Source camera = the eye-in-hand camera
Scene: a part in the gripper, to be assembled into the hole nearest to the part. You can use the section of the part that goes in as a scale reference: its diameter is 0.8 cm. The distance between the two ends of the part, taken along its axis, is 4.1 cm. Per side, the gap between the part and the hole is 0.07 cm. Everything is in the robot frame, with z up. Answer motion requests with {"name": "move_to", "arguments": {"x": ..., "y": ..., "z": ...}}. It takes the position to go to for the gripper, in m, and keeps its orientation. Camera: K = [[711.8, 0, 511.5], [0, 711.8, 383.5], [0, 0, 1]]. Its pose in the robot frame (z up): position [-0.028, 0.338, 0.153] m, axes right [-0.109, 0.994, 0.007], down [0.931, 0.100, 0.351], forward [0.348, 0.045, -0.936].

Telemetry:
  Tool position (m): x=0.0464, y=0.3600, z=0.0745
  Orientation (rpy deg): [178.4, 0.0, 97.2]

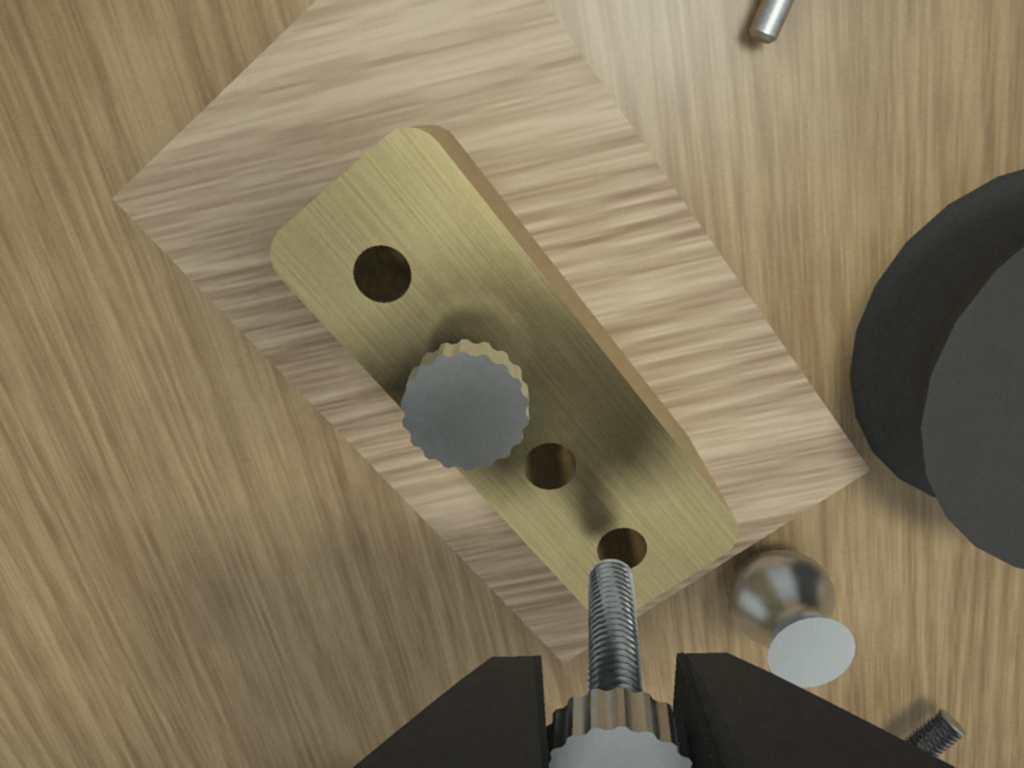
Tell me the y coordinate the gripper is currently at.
0.3600 m
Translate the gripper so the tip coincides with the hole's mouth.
{"name": "move_to", "arguments": {"x": 0.0464, "y": 0.3634, "z": 0.0656}}
